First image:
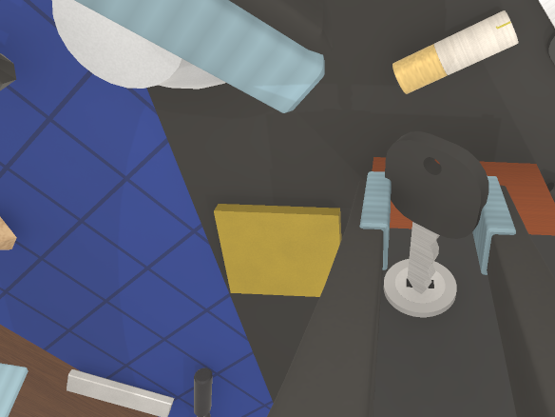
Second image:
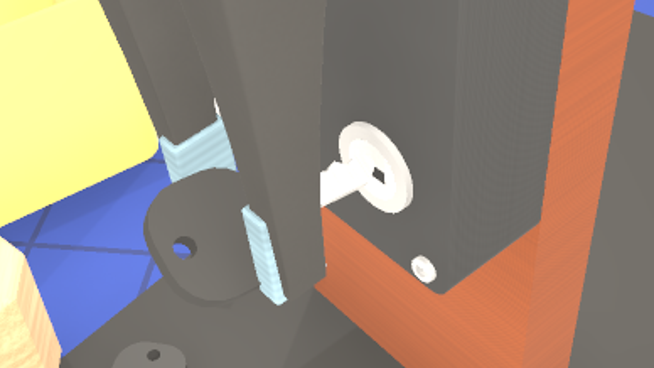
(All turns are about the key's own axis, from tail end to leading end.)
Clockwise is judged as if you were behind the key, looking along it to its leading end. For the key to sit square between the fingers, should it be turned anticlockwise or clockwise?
anticlockwise

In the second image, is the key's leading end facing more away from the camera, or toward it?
away
